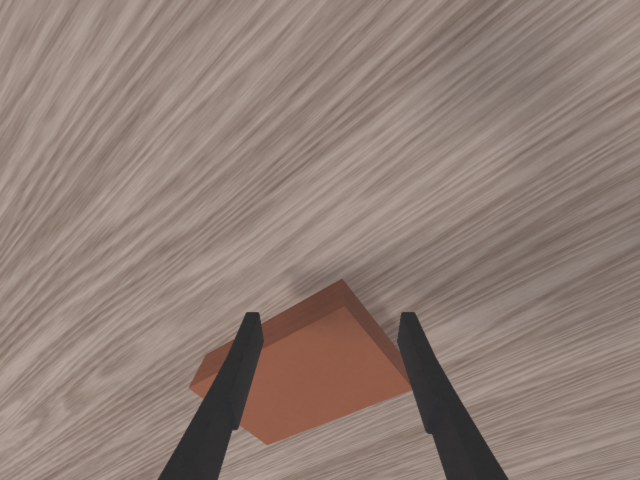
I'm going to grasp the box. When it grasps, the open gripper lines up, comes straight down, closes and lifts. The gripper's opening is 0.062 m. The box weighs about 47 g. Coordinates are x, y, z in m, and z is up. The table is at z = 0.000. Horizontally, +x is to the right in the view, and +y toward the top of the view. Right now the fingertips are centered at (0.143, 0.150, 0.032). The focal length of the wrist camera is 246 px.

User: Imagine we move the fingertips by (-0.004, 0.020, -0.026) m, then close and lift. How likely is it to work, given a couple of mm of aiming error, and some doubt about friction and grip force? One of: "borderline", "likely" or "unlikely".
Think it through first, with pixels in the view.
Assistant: Open fingertips: (262, 261) and (383, 260)
Their height above the table: 0.006 m
Way in: clear.
Between the pads: nothing. They close 0.007 m to the side of it.
Answer: unlikely
